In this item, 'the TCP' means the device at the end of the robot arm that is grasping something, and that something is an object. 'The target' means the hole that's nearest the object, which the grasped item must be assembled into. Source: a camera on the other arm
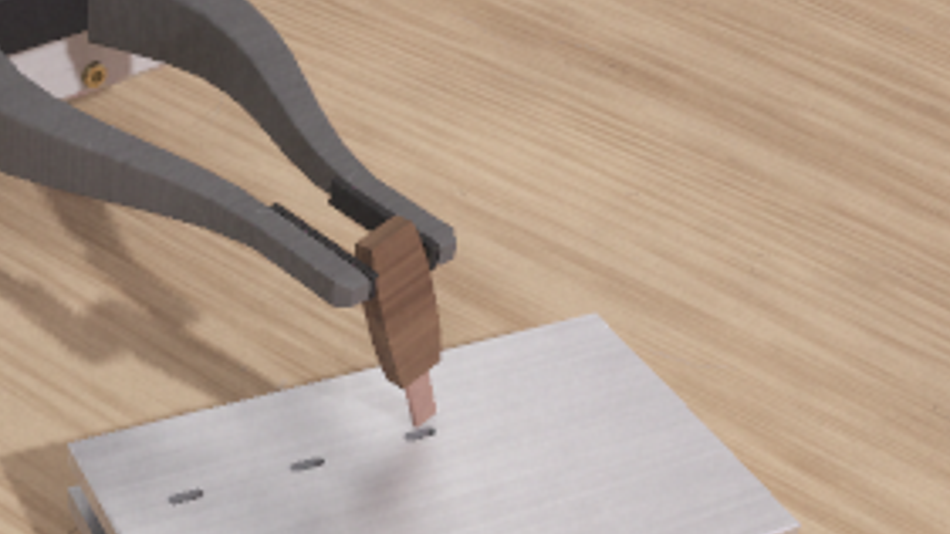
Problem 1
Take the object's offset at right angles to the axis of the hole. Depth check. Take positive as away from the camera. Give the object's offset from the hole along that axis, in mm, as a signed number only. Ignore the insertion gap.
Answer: +2.9

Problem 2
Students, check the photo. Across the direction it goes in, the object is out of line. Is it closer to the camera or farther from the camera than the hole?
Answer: Farther

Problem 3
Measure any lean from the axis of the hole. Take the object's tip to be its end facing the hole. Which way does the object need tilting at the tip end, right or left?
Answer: Left

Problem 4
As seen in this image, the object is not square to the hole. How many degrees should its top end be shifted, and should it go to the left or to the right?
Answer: 17 degrees, to the right
